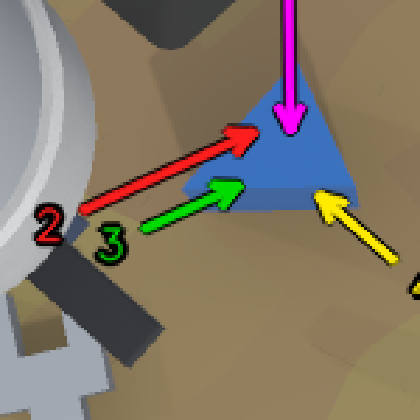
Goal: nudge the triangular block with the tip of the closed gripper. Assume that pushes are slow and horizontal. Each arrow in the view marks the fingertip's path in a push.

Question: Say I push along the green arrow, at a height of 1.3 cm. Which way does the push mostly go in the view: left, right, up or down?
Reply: right

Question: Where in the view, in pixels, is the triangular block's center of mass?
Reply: (284, 159)

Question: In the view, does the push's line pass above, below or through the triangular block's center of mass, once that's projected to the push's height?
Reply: Through it

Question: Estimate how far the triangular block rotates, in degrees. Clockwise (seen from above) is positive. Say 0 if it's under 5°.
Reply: 0
